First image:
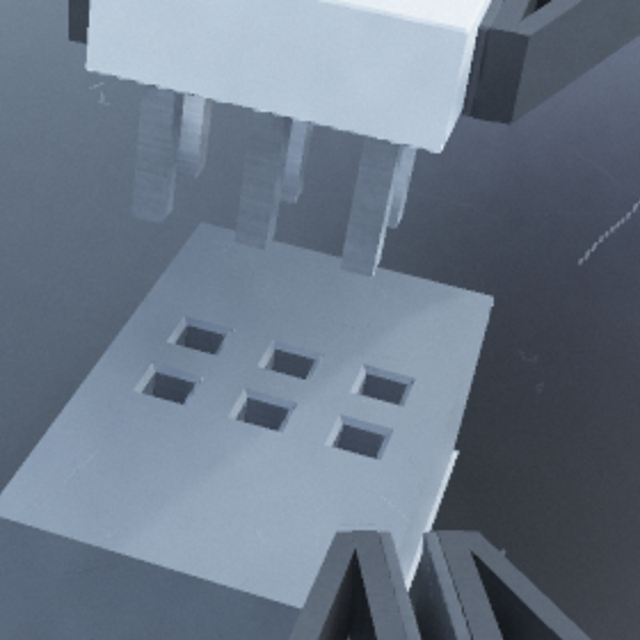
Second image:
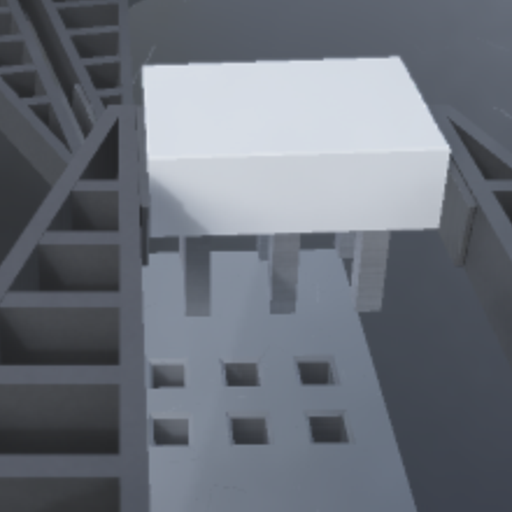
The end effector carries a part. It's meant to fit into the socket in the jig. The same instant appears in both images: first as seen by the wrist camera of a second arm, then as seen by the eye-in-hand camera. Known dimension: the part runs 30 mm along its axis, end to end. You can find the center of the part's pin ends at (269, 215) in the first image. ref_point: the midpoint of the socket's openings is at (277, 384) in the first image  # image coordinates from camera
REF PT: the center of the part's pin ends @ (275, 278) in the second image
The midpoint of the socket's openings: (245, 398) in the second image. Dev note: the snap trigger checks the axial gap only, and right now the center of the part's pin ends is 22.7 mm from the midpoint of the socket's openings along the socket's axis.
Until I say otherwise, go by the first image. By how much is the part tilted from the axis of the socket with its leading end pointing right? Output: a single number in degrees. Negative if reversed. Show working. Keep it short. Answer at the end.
Leading end at (269, 215)
20 mm back along its center line: (295, 43)
If it were straight, that would be at (294, 43)
The difference has a component of 0.8 px right
At about 9.59 px/mm, that's 0.8 / 9.59 = 0.1 mm
Its back end leans asin(0.1 / 20) = 0° that way
Answer: 0

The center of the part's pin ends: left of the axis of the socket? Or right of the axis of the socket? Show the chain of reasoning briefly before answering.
Leading end at (269, 215), socket at (277, 384)
Gap along the axis ≈ 22.7 mm
Pushed straight in, it lands at (244, 382)
Its miss has a component of 33.0 px left
Scale that way ≈ 8.17 px/mm
Offset = 33.0 / 8.17 = 4.0 mm
Answer: Left
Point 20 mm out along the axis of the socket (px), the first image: (301, 239)
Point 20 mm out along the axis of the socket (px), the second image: (249, 299)
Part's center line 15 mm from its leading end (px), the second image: (279, 194)
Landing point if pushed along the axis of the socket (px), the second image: (269, 391)
